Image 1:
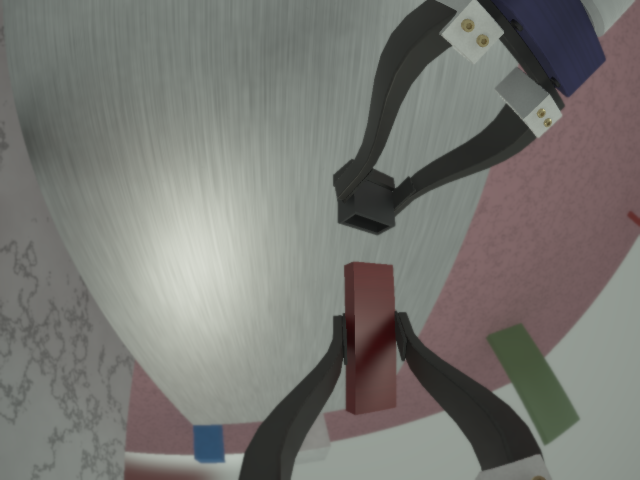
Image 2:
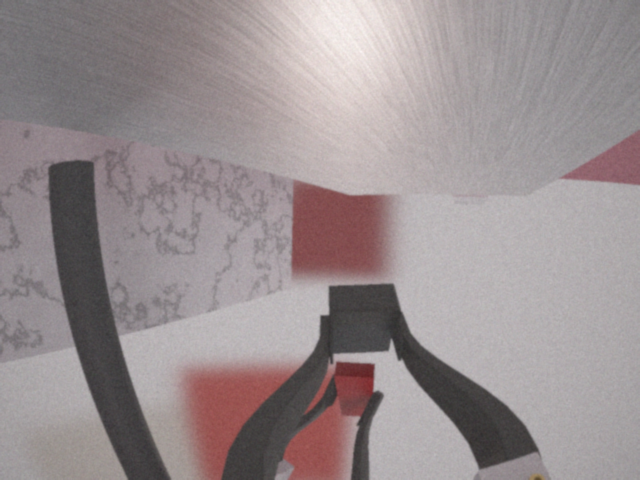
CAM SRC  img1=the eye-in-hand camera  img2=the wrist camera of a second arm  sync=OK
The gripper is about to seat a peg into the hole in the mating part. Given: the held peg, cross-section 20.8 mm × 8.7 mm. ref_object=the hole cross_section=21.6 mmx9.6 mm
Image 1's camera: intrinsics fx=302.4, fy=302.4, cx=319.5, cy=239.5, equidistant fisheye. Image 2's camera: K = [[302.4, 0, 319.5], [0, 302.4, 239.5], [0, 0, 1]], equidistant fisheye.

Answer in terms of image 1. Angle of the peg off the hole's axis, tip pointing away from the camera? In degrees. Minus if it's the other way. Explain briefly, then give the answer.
If it were straight, the peg would be seen about 71° from end-on
It's seen about 78° from end-on
Its tail end leans 78 - 71 = 7° away from the camera, so its tip points toward the camera
So: -7
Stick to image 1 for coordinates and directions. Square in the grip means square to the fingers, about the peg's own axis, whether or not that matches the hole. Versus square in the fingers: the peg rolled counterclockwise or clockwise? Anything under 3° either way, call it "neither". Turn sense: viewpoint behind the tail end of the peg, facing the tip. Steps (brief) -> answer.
Across its tip, its midline runs from [348, 263] to [387, 266]
Square in the fingers, that would run from [345, 265] to [391, 264]
So it's rolled about 27° clockwise
So: clockwise
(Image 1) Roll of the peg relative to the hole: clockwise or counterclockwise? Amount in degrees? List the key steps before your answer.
Across its tip, its midline runs from [348, 263] to [387, 266]
Matched to the hole, that would run from [350, 262] to [385, 267]
So it's rolled about 9° counterclockwise
So: counterclockwise, 9°
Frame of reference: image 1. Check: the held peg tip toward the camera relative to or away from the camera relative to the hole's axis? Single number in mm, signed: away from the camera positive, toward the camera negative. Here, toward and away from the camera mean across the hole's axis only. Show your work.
Image 1: tip at [368, 265], hole at [367, 225]
Image 2: tip at [354, 369], hole at [360, 342]
Let g be the gap along the axis, d the offset away from image 1's camera, and s the offset to the right in image 1
s ≈ -0.3 mm
In image 1 it looks 18.0 mm out along the axis: 0.89 g + 0.45 d = 18.0
In image 2 it looks 14.9 mm out along the axis: 0.63 g - 0.65 d + 0.43 s = 14.9
Solving: g = 21.4 mm, d = -2.4 mm
So: -2.4
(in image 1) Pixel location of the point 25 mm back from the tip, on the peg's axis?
[370, 320]
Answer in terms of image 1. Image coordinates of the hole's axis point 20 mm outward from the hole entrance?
[369, 263]
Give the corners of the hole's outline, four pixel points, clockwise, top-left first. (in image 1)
[343, 223], [355, 215], [390, 226], [377, 233]
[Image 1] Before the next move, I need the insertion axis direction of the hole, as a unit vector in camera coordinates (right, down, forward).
[0.01, -0.91, 0.41]
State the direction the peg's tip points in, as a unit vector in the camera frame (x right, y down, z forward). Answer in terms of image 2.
[-0.12, -0.79, -0.60]
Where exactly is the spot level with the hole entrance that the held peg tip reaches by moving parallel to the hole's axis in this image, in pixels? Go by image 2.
[356, 344]
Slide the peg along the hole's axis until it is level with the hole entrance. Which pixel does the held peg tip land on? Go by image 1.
[366, 222]
